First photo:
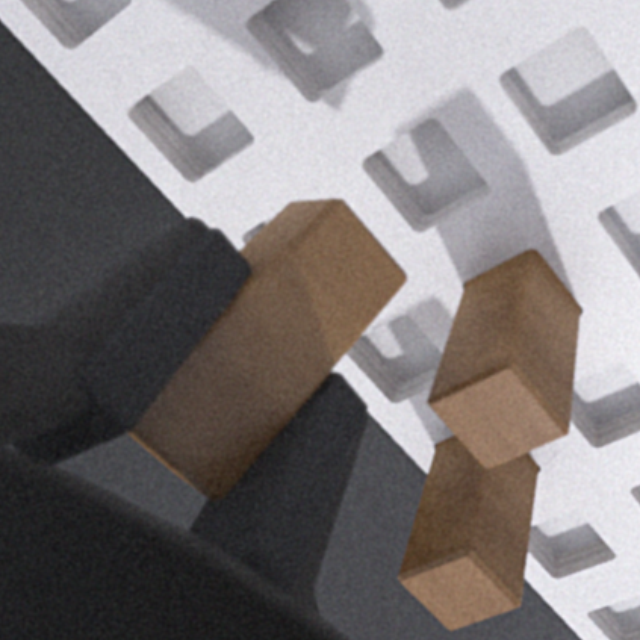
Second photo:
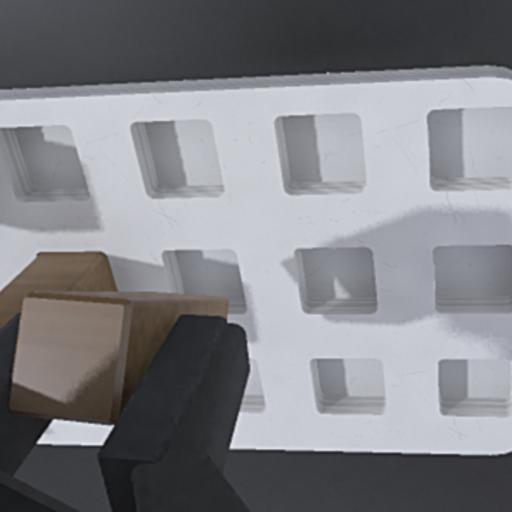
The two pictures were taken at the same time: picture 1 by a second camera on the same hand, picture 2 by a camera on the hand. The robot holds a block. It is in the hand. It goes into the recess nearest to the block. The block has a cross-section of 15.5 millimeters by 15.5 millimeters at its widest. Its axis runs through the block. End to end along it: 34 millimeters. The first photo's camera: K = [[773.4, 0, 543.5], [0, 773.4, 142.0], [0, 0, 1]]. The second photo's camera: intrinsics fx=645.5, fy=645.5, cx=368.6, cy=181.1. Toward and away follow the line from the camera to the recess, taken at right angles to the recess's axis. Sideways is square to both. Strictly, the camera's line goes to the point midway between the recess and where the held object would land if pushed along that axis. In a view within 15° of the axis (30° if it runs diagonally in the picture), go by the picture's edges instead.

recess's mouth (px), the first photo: [425, 177]
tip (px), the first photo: [350, 237]
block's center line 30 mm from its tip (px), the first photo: [179, 419]
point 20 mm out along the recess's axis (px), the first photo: [391, 243]
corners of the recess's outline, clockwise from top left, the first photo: [357, 162], [434, 115], [494, 192], [417, 235]
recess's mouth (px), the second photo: [204, 282]
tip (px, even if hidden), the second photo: [185, 338]
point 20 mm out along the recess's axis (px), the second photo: [168, 344]
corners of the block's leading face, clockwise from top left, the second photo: [153, 295], [226, 301], [218, 382], [144, 375]
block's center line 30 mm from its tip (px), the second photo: [86, 354]
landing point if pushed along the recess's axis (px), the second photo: [223, 270]
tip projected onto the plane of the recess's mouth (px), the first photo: [394, 165]
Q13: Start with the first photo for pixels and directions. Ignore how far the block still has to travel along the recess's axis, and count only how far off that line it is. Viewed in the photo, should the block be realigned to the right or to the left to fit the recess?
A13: Right
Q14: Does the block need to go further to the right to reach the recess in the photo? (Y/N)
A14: Y
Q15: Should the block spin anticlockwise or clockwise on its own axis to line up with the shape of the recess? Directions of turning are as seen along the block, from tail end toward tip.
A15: anticlockwise
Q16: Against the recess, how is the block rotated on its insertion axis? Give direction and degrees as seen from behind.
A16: Clockwise 4°
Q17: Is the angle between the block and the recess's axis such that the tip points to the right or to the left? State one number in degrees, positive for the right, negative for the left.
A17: +13
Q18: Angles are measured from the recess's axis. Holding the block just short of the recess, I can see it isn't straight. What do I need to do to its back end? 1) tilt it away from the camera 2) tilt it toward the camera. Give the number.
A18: 2
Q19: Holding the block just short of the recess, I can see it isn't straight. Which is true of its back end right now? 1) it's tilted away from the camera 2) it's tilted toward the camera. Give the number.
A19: 1
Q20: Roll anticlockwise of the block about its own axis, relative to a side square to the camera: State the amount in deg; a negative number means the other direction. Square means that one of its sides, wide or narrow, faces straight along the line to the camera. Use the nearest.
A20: -20
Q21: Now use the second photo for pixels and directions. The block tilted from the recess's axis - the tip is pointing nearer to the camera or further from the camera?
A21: further
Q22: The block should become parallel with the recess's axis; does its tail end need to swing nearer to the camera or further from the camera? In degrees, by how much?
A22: further, 29°
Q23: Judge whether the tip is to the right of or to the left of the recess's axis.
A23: right
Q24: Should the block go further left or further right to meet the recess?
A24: left
